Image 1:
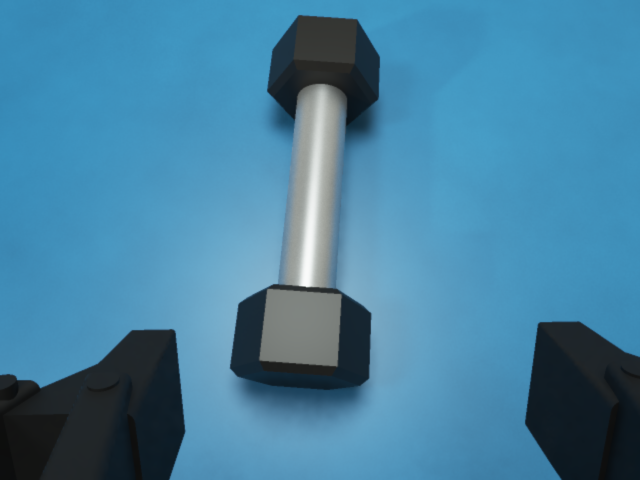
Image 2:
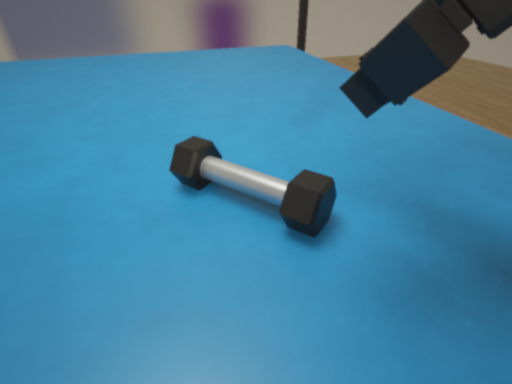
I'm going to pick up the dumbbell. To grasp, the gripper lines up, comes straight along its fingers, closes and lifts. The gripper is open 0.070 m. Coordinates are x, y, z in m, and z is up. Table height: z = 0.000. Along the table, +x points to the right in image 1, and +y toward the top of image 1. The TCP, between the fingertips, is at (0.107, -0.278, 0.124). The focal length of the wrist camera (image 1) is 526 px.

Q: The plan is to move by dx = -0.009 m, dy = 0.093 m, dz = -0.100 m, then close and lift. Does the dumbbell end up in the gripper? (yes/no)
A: yes

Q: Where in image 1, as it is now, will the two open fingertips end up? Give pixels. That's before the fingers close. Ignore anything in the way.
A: (232, 195) and (391, 193)

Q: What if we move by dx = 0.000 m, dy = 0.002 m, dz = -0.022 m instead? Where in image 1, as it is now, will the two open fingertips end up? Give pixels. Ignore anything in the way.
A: (202, 388) and (494, 381)

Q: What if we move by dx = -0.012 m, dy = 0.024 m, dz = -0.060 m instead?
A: (193, 329) and (410, 324)

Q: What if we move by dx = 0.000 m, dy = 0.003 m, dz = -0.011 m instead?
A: (193, 375) and (509, 368)

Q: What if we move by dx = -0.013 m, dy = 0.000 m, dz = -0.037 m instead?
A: (164, 401) and (428, 395)

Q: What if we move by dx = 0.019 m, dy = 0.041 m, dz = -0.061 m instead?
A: (289, 281) and (496, 278)
